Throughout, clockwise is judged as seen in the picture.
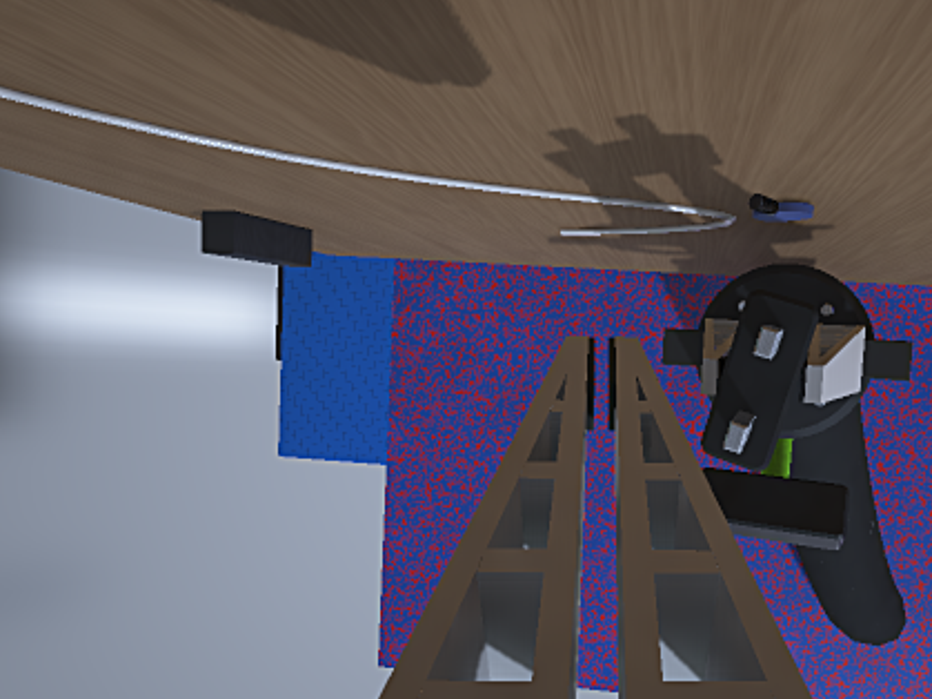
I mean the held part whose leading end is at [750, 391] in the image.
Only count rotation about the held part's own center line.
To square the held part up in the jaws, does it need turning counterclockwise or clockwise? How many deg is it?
counterclockwise, 14 degrees
